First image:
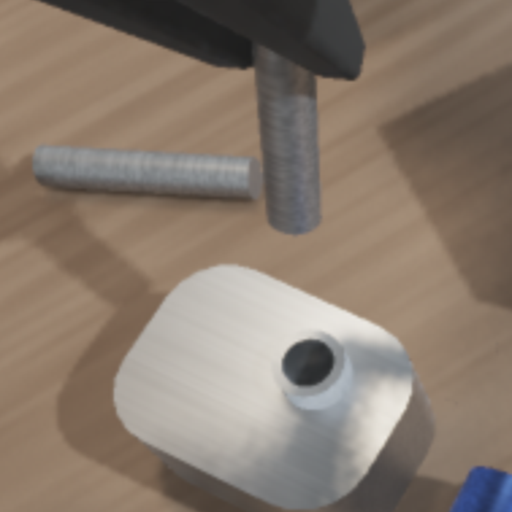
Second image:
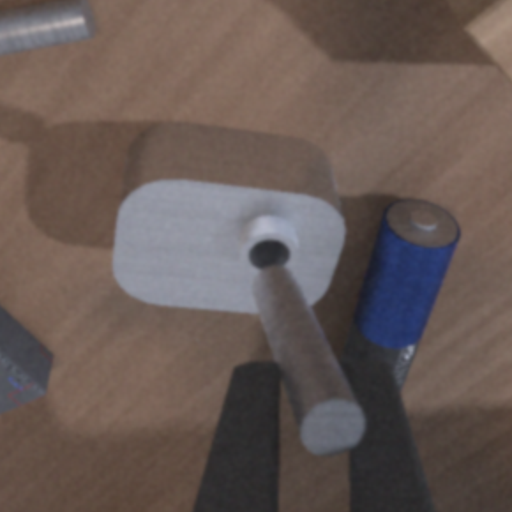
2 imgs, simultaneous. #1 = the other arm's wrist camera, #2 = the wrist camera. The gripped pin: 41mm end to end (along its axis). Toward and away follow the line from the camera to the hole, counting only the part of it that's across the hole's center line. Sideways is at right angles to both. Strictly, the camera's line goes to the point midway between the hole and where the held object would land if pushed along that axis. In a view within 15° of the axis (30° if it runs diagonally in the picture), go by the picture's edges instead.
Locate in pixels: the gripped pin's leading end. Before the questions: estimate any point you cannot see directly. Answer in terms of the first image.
(294, 216)
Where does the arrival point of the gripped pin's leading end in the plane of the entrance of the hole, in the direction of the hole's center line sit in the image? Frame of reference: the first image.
(333, 289)
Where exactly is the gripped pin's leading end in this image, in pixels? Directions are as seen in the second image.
(274, 287)
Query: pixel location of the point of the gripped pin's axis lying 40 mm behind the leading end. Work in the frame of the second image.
(330, 422)
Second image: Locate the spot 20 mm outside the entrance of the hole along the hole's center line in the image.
(276, 329)
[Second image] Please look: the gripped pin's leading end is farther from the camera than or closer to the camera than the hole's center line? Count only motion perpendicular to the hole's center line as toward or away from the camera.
Closer
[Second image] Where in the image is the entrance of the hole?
(269, 255)
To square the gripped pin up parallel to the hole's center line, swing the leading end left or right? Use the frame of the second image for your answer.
Right
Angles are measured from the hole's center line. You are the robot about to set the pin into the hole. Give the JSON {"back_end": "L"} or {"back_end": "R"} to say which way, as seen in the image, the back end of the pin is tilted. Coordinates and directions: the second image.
{"back_end": "R"}
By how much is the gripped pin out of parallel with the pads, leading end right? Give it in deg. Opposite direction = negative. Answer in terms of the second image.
-13
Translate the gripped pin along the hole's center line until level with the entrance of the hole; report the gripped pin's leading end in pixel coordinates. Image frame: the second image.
(266, 202)
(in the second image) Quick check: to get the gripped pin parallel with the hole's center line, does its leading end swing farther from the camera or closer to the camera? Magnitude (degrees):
Closer, 20°
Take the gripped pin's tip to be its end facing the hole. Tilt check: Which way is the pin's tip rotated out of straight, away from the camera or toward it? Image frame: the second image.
The tip is rotated 20° away from the camera.
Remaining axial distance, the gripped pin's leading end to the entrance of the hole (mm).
22.8 mm
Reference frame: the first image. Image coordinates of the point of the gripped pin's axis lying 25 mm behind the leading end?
(285, 73)
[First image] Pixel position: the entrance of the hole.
(307, 362)
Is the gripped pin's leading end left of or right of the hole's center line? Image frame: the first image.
Right
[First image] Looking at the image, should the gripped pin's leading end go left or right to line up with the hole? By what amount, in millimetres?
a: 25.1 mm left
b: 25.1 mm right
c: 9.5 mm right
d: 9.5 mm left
d
